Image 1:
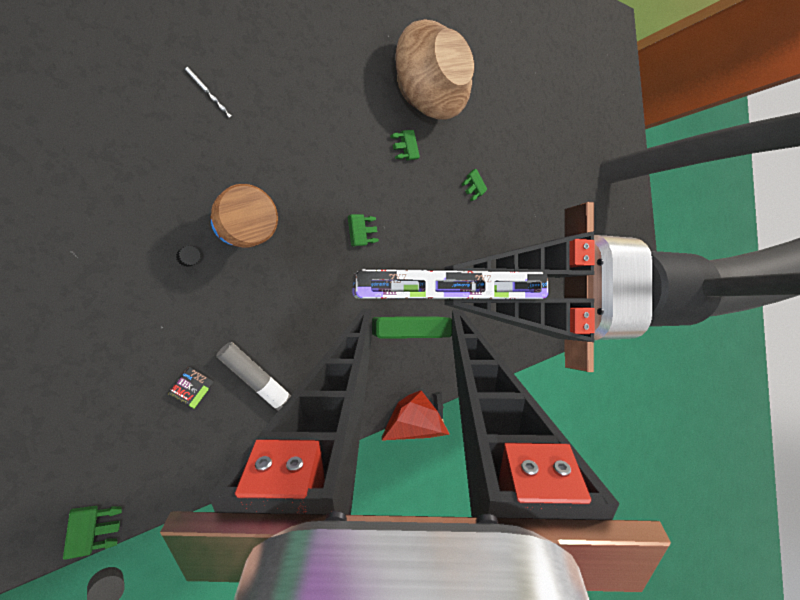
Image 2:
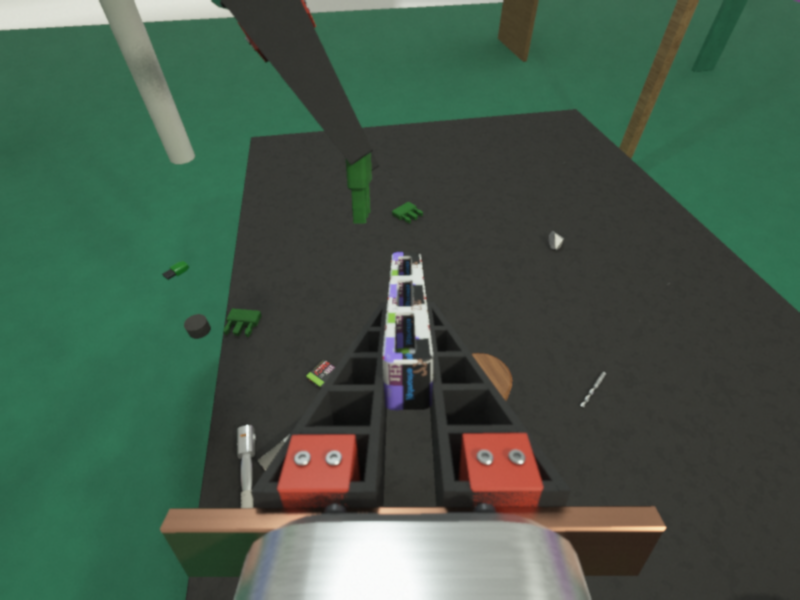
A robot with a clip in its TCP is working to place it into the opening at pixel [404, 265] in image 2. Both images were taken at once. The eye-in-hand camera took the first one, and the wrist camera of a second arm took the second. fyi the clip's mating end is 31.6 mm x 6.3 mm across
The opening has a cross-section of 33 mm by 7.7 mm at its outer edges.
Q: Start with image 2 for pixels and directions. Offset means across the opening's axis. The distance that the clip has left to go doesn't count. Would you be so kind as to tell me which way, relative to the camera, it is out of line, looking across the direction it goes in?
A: Away from the camera
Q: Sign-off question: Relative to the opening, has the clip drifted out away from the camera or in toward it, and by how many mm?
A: Out away from the camera, 6 mm
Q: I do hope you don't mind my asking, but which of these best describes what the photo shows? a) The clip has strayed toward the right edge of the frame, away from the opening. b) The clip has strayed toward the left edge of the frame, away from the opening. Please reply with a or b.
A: b
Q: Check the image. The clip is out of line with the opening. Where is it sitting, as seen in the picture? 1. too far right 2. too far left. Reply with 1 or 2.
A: 2
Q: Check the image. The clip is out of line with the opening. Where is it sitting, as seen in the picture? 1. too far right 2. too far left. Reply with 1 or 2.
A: 2
